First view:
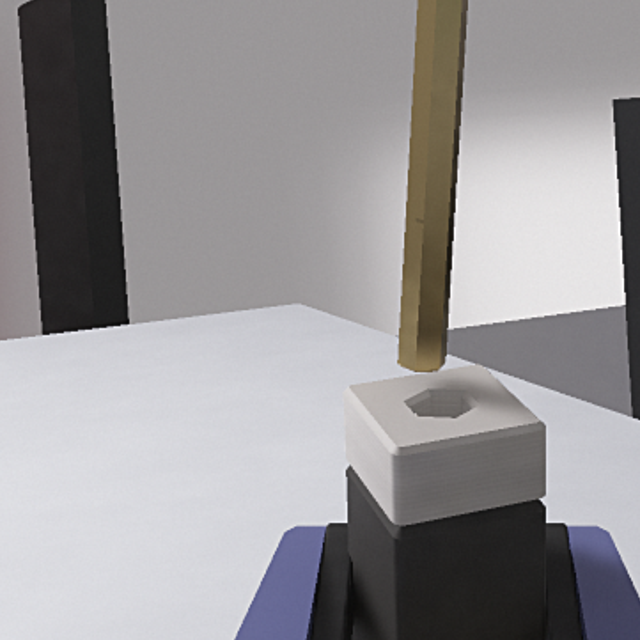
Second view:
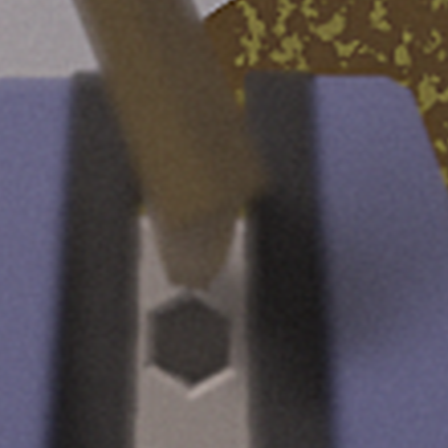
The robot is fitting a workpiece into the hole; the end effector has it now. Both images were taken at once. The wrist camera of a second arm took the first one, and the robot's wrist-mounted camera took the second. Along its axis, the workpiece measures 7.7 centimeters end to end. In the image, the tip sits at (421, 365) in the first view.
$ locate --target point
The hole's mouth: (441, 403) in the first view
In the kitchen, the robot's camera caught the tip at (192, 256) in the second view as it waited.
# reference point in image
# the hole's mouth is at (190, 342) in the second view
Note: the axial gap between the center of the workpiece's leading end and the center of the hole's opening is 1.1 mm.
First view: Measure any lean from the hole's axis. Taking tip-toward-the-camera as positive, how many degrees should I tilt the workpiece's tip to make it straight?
-3.7 degrees
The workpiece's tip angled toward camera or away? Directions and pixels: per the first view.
toward
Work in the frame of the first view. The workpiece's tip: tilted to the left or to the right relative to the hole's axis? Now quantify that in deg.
4.4 deg left
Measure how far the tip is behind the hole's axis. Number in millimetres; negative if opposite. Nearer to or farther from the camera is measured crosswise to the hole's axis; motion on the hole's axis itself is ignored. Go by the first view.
+4
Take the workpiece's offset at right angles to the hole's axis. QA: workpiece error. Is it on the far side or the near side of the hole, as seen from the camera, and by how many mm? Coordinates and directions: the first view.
Far side, 4 mm
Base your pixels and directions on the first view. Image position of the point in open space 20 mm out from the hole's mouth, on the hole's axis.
(435, 103)
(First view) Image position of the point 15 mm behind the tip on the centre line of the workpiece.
(434, 147)
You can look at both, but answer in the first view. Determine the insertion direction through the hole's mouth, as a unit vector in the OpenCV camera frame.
[0.02, 0.97, 0.24]
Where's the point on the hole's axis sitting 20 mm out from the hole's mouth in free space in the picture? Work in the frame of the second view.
(145, 351)
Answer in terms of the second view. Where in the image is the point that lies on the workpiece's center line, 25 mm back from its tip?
(192, 232)
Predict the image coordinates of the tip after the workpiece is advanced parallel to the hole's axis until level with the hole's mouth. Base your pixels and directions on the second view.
(194, 256)
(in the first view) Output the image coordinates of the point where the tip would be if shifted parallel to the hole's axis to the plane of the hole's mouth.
(421, 381)
